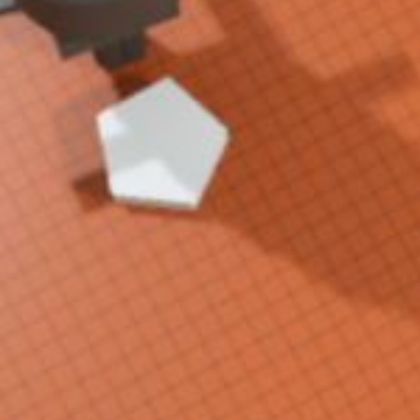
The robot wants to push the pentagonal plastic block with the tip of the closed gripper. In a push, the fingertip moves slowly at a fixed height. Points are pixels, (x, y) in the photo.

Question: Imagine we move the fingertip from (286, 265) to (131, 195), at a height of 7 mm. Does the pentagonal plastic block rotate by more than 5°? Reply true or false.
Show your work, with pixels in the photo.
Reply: In the photo, it goes mostly left.
The center of mass is at (160, 148).
The push's line passes below the center of mass.
Pushing left, below the center of mass, turns it clockwise.
Answer: true
